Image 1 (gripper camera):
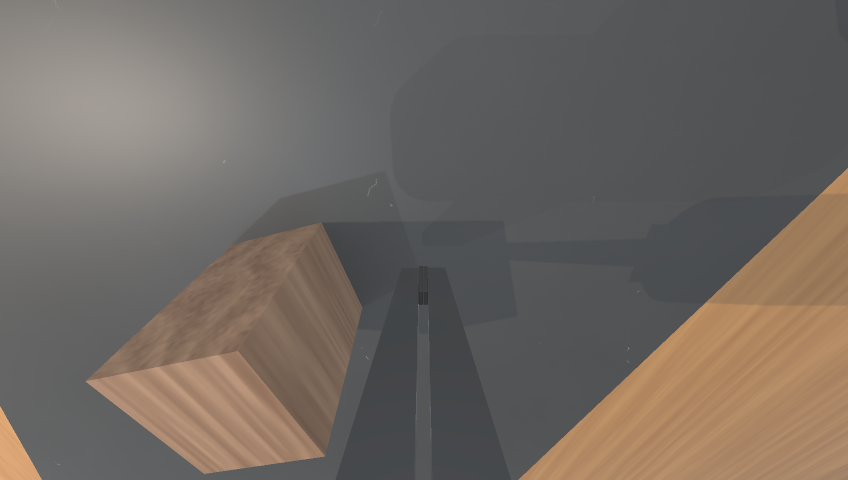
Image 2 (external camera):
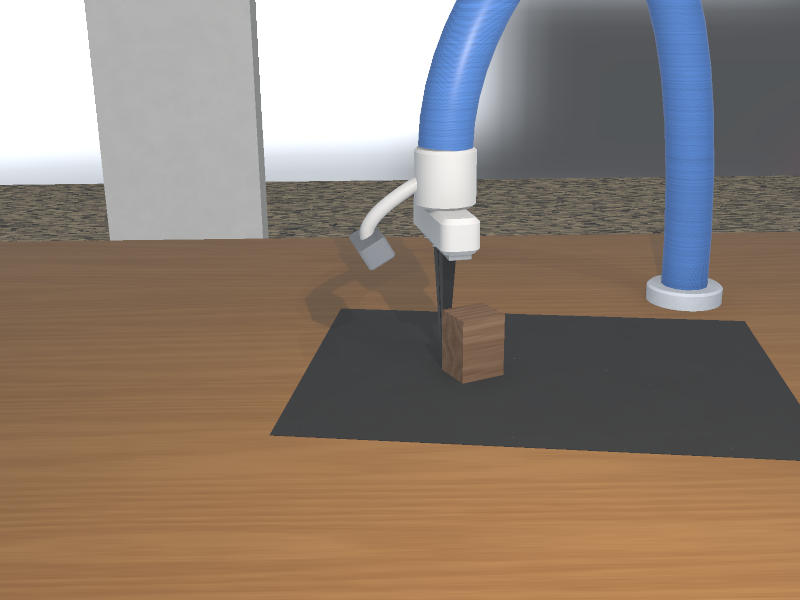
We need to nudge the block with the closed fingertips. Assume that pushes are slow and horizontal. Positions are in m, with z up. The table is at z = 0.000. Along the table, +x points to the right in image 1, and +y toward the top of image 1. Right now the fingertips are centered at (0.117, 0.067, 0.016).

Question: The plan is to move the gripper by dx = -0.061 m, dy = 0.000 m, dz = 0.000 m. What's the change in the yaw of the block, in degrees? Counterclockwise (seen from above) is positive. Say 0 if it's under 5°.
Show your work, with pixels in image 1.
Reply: The push goes from (423, 272) to (263, 272).
In image 1, it goes mostly left.
The center of mass is at (270, 332). Projected to the push's height, it's at (287, 301).
The push's line passes above the center of mass.
Pushing left, above the center of mass, turns it counterclockwise.
Answer: 48
